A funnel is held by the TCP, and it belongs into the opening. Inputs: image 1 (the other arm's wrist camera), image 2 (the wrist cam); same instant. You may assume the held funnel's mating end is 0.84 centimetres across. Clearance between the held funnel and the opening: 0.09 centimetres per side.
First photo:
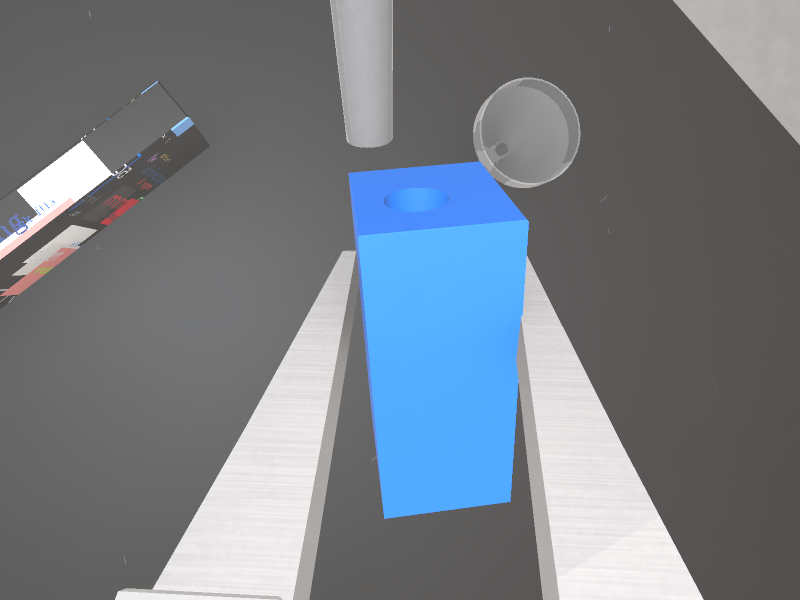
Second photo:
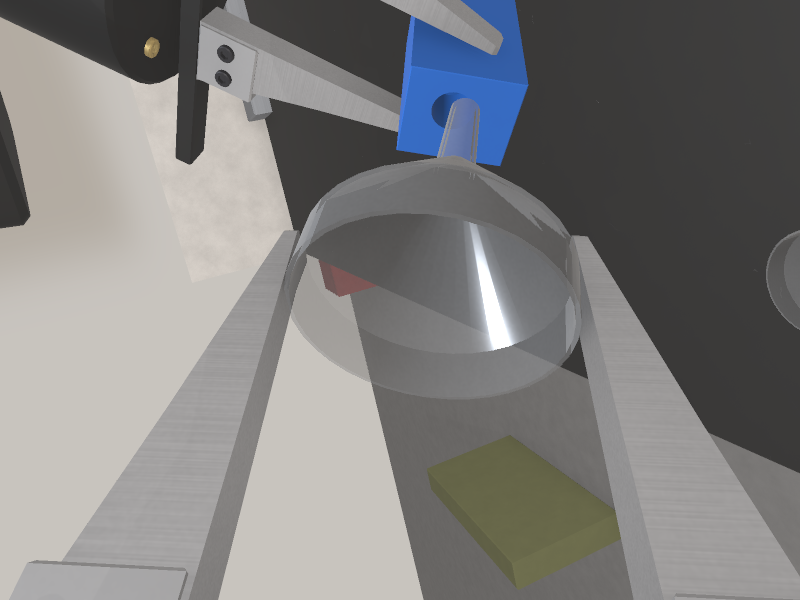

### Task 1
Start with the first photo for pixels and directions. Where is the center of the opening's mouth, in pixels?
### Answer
(416, 199)
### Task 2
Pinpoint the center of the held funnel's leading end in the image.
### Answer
(369, 138)
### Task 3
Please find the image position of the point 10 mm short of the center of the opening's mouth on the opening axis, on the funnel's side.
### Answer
(414, 134)
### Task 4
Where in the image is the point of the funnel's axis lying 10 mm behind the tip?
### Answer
(365, 68)
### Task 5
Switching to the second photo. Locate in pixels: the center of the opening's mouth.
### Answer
(452, 111)
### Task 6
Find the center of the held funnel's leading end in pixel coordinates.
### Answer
(465, 111)
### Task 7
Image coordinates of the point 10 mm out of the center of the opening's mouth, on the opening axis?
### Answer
(452, 135)
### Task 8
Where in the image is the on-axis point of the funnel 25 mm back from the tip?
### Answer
(452, 181)
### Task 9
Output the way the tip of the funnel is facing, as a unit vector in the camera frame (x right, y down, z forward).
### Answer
[0.17, -0.76, 0.63]
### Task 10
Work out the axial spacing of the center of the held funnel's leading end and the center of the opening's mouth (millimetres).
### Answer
9.4
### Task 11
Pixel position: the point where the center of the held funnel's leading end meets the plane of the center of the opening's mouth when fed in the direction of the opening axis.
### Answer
(464, 88)
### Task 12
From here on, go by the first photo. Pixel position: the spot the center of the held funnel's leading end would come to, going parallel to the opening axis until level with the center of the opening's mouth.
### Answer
(374, 199)
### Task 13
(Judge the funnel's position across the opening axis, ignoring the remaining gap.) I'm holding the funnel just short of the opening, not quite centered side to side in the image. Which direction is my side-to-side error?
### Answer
Leftward.
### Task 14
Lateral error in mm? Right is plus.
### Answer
-6.5 mm
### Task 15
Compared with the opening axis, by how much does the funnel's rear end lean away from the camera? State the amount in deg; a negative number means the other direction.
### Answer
-7
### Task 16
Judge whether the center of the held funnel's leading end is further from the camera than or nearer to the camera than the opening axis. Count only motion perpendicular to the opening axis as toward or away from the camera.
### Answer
Further
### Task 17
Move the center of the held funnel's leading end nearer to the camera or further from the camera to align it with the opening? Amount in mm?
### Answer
0.9 mm nearer
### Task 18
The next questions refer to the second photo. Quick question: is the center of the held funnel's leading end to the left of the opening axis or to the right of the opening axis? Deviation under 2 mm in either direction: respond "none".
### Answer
Right
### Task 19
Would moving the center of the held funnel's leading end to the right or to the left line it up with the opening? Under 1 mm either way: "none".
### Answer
Left
